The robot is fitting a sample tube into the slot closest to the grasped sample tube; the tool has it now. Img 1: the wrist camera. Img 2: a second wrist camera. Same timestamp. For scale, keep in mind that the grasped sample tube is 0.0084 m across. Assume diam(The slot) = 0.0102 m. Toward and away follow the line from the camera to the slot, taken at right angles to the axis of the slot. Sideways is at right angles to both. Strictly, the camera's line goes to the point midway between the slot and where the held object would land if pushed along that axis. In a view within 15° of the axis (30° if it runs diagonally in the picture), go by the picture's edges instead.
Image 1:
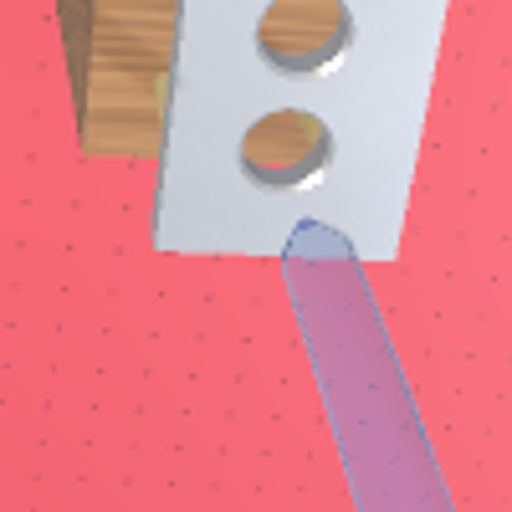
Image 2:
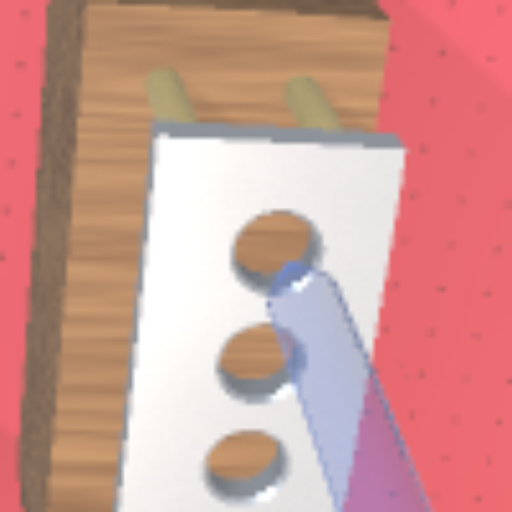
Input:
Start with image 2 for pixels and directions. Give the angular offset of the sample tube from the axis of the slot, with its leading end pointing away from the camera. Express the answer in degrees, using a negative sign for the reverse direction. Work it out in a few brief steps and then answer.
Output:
Leading end at (291, 268)
30 mm back along its center line: (347, 414)
If it were straight, that would be at (347, 402)
The difference has a component of 11.3 px further from the camera
At about 8.38 px/mm, that's 11.3 / 8.38 = 1.3 mm
Its tail end leans asin(1.3 / 30) = 2° that way, so its leading end points nearer to the camera
So: -2
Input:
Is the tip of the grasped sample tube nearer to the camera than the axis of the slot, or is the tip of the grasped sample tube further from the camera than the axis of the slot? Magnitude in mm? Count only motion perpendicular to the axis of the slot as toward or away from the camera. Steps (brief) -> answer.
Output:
Image 2: leading end at (291, 268), slot at (277, 253)
Image 1: leading end at (305, 225), slot at (286, 152)
Let g be the gap along the axis, d the offset away from image 2's camera, and s the offset to the right in image 2
s ≈ 0.9 mm
In image 2 it looks 2.2 mm out along the axis: 0.47 g + 0.88 d = 2.2
In image 1 it looks 8.5 mm out along the axis: 0.52 g - 0.85 d + 0.04 s = 8.5
Solving: g = 10.9 mm, d = -3.3 mm
So: Nearer, 3.3 mm
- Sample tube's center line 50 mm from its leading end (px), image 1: (402, 501)
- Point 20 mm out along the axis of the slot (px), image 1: (318, 244)
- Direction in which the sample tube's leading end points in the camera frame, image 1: [0.01, -0.62, 0.78]
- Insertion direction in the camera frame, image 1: [0.00, -0.66, 0.75]
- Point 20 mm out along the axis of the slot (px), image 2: (309, 333)
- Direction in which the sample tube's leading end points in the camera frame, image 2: [-0.01, -0.60, 0.80]
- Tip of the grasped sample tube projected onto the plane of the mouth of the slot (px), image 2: (274, 228)
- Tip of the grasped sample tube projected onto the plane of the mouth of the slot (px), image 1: (288, 177)
